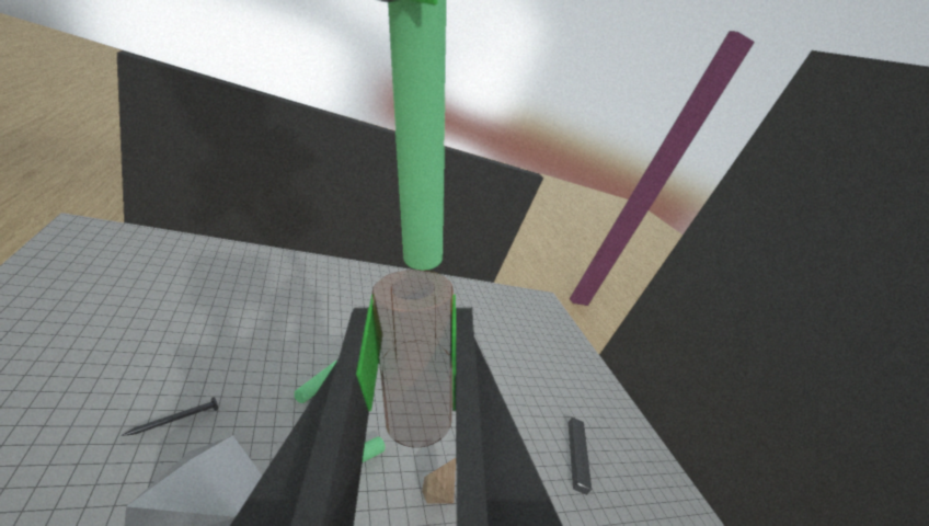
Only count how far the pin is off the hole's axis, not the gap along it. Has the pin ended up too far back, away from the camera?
Yes
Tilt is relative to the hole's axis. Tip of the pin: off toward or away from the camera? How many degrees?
Away, 14°
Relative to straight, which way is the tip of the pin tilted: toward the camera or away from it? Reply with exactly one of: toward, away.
away
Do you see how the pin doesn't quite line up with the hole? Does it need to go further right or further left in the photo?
It needs to go further left.
